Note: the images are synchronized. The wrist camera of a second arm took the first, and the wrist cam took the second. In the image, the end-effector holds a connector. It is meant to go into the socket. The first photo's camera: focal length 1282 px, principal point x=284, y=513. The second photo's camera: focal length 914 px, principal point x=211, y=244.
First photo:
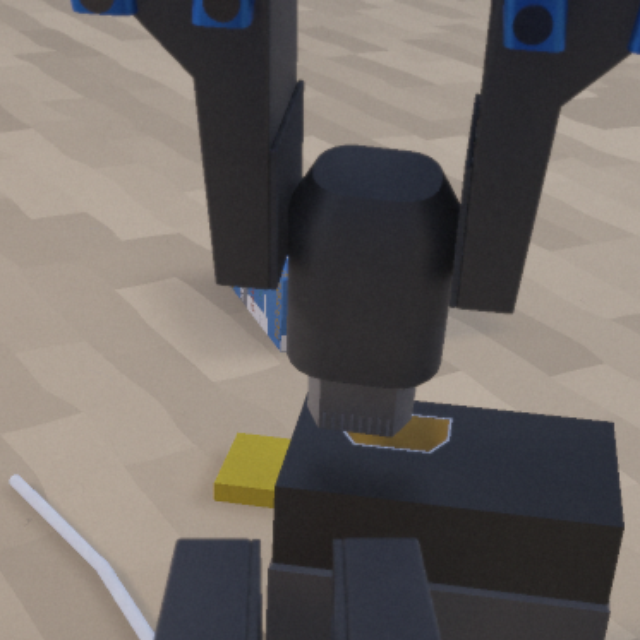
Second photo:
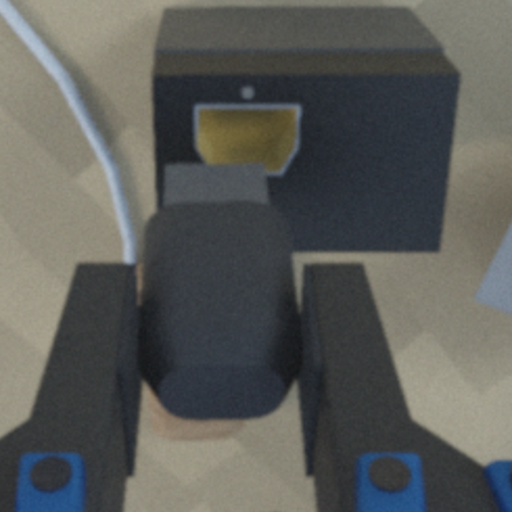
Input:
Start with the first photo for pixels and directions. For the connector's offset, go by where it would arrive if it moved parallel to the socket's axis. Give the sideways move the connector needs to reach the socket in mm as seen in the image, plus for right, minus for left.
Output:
+6 mm
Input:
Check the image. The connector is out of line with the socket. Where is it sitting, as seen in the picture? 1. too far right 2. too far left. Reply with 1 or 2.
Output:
2
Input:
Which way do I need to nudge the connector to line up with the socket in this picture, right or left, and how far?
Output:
Right, 6 mm
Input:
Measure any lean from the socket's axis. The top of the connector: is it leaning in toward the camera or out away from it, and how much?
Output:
In toward the camera, 17 degrees
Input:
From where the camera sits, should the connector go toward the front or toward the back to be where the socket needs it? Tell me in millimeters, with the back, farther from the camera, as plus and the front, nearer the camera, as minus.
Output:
+6 mm
